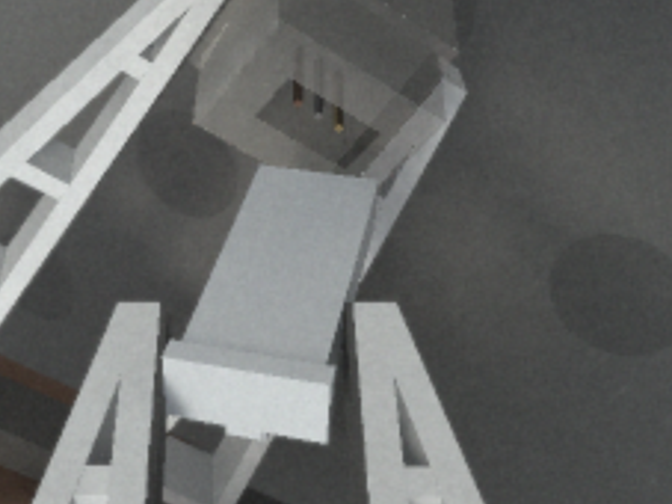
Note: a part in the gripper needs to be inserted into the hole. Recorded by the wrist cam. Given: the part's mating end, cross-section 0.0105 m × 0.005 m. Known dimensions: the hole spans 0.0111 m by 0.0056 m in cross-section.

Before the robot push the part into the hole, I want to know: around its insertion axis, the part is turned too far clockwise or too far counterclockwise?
Too far counterclockwise

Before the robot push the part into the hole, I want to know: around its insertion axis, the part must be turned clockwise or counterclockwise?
Clockwise

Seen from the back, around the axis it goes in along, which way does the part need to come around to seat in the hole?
Clockwise

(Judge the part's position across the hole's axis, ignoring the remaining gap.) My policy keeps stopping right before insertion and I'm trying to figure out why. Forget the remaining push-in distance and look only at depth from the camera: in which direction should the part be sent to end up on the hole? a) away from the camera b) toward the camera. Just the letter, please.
a

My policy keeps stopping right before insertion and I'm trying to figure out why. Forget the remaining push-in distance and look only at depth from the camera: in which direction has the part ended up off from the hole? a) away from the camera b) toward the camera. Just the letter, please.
b

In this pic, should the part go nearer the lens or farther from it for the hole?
Farther

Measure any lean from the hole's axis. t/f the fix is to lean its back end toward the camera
false

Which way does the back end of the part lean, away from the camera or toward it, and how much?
Toward the camera, 7.8 degrees.

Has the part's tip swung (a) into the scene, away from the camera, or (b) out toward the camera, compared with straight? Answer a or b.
a

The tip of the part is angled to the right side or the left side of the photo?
It is angled to the right side.

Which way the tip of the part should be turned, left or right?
It should be turned to the left.
